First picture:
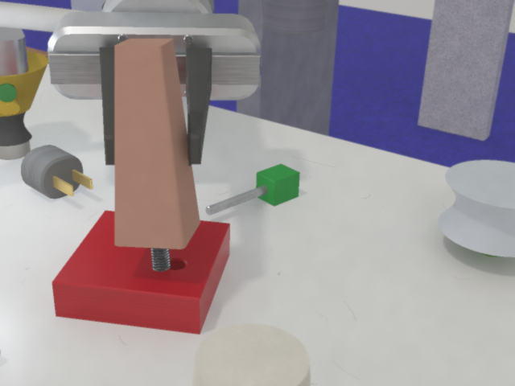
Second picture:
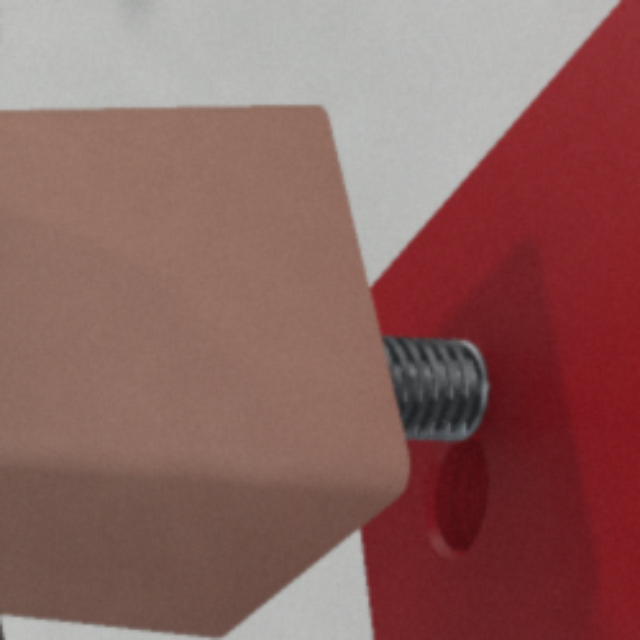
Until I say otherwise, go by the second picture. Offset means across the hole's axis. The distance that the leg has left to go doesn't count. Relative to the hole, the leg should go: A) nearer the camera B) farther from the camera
B
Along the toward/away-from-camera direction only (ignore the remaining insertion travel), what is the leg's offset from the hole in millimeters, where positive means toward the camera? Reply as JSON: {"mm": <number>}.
{"mm": 1}
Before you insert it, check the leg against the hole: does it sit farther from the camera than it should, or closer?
Closer
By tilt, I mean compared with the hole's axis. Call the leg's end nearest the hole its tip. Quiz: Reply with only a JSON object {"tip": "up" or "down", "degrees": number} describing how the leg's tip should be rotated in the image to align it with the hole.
{"tip": "down", "degrees": 3}
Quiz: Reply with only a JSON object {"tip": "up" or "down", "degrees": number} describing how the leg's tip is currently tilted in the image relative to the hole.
{"tip": "up", "degrees": 3}
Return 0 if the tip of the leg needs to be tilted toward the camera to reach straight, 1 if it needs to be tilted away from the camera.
0
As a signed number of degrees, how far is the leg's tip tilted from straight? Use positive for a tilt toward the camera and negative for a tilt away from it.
-6°
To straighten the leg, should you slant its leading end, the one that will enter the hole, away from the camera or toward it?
toward
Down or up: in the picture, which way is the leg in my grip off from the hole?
up
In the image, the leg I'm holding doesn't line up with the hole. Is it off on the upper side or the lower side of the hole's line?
upper
